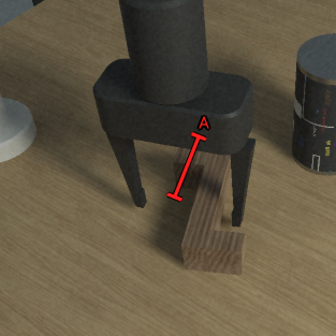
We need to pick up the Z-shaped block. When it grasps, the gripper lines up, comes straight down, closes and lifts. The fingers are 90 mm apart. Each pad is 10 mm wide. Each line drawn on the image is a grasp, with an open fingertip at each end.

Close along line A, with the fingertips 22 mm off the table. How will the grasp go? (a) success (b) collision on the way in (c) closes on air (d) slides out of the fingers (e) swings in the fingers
a
